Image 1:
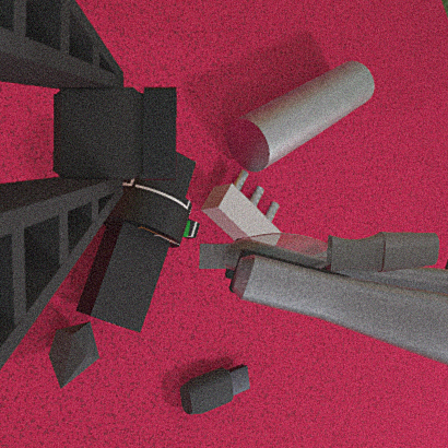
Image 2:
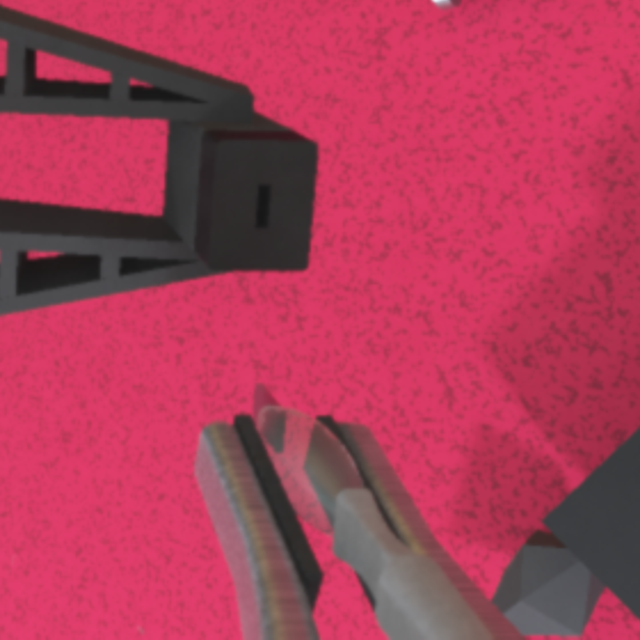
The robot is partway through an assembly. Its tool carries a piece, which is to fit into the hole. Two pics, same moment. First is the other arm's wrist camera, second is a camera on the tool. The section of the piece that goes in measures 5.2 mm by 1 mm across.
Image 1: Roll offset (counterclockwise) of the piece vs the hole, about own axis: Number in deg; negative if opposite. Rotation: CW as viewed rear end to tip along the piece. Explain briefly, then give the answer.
Across its tip, its midline runs from x=198, y=268 to x=199, y=243
Matched to the hole, that would run from x=198, y=268 to x=199, y=243
So it's rolled about 0°
=> 0

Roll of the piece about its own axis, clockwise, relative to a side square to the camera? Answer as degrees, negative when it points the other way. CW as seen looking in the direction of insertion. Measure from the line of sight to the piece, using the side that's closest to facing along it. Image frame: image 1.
-14

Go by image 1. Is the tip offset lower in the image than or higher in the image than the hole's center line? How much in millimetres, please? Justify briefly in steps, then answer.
Tip at x=199, y=255, hole at x=176, y=133
Gap along the axis ≈ 5.0 mm
Pushed straight in, it lands at x=174, y=255
Its miss has a component of 122.4 px down in the image
Scale that way ≈ 4.99 px/mm
Offset = 122.4 / 4.99 = 24.5 mm
=> Lower, 24.5 mm

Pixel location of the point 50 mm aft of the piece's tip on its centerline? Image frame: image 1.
x=425, y=249

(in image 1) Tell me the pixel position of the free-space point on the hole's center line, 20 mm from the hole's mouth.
x=275, y=134

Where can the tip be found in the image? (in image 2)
x=256, y=401

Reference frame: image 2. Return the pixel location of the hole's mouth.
x=263, y=206

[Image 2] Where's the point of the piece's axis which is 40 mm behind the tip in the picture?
x=416, y=605

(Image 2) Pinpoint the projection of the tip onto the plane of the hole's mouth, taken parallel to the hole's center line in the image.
x=243, y=384

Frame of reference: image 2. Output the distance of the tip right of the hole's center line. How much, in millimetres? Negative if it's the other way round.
-1.3

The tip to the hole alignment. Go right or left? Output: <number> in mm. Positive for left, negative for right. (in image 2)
-1.3

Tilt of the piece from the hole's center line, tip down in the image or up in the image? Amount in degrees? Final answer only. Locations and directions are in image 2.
0°

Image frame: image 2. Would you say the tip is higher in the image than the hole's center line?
No

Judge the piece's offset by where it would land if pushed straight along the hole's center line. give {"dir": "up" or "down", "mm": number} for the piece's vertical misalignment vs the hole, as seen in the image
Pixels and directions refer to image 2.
{"dir": "down", "mm": 24.6}
